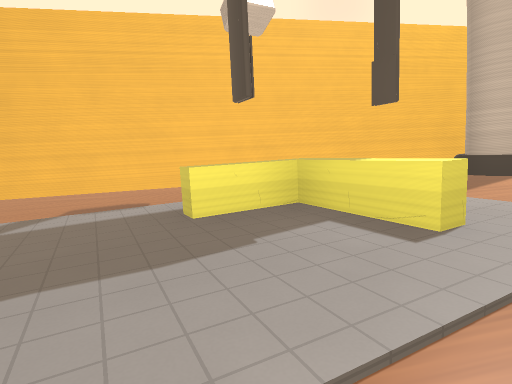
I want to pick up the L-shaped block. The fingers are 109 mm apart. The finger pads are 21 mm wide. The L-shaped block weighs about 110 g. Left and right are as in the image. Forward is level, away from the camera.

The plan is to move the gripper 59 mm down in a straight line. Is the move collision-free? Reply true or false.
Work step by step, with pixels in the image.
Path of the gripper's tip: (322, 102) to (324, 192)
Height above the table: 68 mm to 9 mm
Nothing is in the way.
Answer: true
